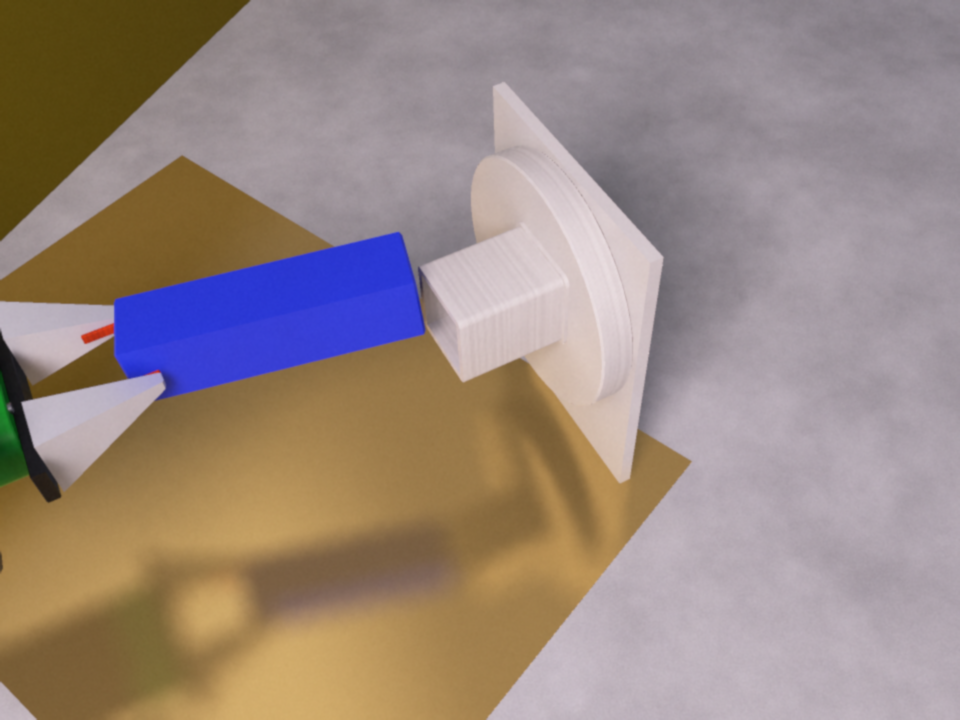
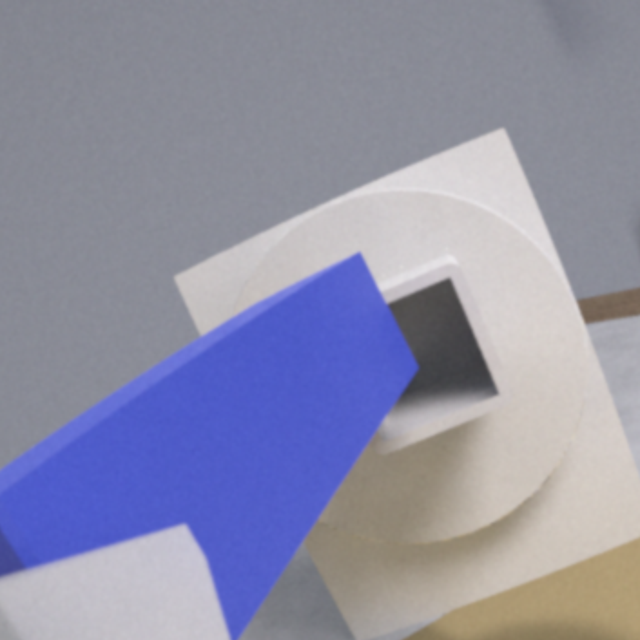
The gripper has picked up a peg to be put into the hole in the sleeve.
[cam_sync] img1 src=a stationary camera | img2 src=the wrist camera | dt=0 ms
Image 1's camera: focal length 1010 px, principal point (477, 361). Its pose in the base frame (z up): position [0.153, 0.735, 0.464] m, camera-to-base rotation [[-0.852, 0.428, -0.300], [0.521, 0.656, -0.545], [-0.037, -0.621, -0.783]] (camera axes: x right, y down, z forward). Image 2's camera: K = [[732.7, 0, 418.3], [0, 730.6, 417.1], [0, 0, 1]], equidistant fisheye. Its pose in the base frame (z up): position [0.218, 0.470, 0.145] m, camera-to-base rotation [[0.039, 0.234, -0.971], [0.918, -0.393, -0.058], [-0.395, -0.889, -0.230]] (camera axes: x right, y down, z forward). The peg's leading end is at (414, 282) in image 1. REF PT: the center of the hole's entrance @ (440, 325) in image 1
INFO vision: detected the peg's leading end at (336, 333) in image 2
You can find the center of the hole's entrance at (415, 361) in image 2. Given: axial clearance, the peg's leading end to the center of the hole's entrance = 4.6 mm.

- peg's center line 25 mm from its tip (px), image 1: (360, 295)
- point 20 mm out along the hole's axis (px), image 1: (401, 341)
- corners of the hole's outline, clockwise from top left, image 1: (421, 274), (456, 325), (460, 374), (427, 324)
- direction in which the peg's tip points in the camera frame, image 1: [0.97, -0.24, 0.08]
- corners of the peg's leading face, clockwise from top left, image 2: (262, 304), (359, 256), (413, 363), (315, 404)
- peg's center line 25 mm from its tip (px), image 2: (302, 363)
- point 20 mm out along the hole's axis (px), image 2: (413, 376)
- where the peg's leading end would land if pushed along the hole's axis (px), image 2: (338, 330)
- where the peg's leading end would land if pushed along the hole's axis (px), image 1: (423, 278)
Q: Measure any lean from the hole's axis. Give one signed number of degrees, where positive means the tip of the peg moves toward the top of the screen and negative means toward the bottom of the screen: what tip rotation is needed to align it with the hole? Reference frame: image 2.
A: -8
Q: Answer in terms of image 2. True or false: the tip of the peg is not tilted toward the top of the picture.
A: False
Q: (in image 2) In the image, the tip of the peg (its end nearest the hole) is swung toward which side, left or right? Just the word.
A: right
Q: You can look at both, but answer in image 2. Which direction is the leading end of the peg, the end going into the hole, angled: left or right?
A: right
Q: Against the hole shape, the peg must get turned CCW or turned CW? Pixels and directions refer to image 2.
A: CW
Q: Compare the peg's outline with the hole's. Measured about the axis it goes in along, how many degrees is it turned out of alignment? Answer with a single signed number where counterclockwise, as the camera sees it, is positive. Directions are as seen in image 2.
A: +2 degrees
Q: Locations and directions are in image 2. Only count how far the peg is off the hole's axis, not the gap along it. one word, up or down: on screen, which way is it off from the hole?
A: up
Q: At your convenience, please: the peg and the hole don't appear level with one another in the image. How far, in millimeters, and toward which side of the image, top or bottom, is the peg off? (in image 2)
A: Toward the top, 8.4 mm
